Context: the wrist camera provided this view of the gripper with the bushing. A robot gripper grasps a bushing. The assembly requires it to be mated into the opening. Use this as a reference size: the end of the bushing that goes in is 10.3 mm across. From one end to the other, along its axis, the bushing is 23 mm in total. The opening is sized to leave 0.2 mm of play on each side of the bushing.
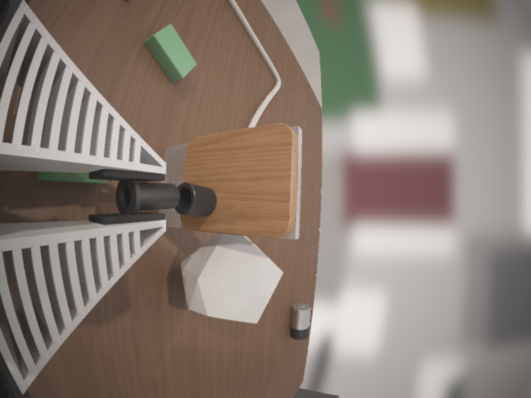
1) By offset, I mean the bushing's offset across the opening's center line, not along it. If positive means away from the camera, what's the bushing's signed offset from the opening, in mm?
-3.4 mm
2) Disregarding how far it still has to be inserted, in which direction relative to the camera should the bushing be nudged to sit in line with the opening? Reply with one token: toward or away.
away
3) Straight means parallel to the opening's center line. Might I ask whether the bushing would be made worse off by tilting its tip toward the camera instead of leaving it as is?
No
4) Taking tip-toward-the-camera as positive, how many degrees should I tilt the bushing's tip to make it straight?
4 degrees
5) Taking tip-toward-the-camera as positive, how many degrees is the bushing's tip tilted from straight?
-4 degrees
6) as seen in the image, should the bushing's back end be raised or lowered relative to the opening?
it should be raised.
